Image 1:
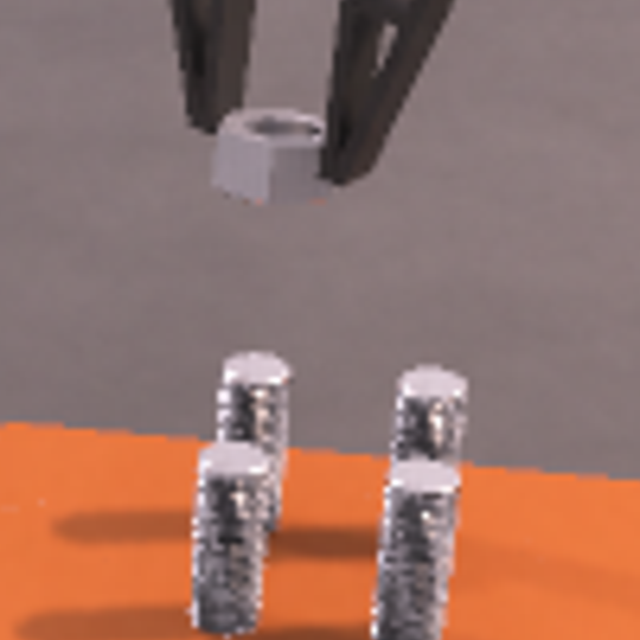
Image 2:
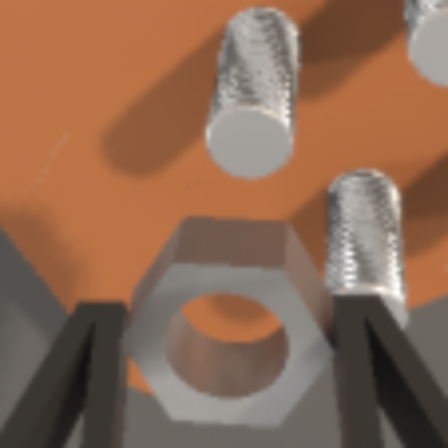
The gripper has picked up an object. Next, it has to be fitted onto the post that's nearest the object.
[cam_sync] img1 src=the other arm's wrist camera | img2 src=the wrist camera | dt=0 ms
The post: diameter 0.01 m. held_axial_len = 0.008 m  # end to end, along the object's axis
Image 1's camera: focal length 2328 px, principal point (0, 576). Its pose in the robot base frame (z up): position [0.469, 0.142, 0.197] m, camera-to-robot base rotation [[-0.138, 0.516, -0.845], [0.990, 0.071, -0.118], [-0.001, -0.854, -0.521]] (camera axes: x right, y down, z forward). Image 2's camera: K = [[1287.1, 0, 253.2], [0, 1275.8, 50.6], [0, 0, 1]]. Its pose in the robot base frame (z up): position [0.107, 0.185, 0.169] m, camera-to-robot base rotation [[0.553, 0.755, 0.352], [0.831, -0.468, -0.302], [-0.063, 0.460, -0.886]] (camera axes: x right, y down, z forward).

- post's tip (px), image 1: (256, 367)
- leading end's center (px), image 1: (273, 187)
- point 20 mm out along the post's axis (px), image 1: (264, 238)
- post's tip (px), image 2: (249, 144)
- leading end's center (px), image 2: (234, 293)
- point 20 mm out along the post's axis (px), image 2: (235, 251)
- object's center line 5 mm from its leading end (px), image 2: (230, 324)
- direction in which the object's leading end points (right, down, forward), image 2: [0.07, -0.36, 0.93]
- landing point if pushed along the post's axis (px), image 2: (253, 138)
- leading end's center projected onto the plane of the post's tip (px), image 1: (262, 366)
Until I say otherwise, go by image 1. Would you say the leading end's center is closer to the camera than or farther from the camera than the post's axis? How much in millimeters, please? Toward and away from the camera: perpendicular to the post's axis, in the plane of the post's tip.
farther, 0.3 mm
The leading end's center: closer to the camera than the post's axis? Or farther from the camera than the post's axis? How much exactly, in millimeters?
farther, 0.3 mm
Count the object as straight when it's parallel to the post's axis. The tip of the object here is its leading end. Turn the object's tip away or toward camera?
away
